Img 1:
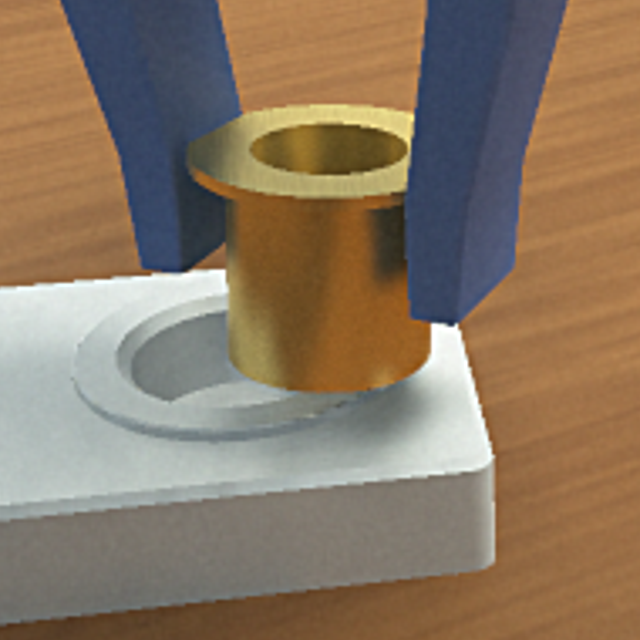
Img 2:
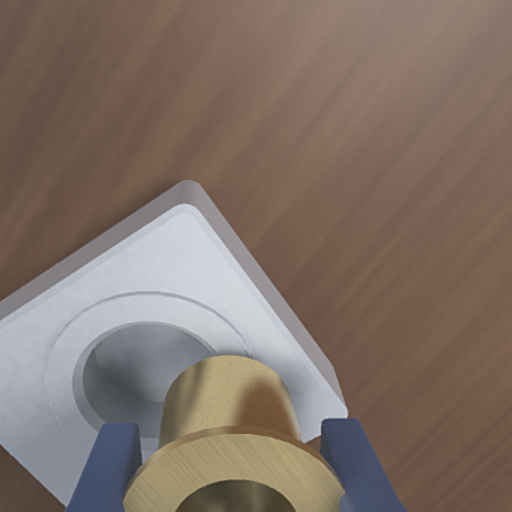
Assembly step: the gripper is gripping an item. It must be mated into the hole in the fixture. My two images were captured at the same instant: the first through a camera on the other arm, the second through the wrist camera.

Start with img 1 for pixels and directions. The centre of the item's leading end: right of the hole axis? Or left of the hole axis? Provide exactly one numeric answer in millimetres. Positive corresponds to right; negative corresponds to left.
14
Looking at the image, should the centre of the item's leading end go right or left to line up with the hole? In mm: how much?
Left, 14 mm
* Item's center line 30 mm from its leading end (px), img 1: [329, 160]
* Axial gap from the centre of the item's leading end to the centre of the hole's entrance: 5 mm
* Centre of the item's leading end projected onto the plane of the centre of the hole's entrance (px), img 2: [227, 399]
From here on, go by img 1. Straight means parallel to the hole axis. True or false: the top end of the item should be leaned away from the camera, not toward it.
False
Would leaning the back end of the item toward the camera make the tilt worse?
No
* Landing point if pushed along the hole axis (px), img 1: [332, 377]
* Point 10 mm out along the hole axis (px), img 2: [146, 420]
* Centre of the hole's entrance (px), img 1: [239, 346]
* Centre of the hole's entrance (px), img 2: [151, 389]
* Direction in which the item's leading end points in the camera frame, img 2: [-0.01, -0.25, 0.97]
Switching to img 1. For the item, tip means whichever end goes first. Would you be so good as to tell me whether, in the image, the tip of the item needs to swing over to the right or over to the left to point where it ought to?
It needs to swing 3.4° over to the right.
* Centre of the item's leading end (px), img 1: [330, 349]
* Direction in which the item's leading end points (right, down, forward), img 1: [-0.04, 0.94, 0.34]
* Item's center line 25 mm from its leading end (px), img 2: [233, 501]
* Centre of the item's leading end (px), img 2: [227, 413]
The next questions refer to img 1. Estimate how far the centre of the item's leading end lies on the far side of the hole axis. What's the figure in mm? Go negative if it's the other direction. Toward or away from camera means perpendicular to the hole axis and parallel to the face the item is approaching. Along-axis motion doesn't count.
-12
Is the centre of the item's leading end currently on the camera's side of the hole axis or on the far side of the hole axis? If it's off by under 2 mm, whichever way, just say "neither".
Camera's side
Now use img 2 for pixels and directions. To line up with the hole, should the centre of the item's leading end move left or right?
Left
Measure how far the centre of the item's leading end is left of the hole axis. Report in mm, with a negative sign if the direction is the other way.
-18
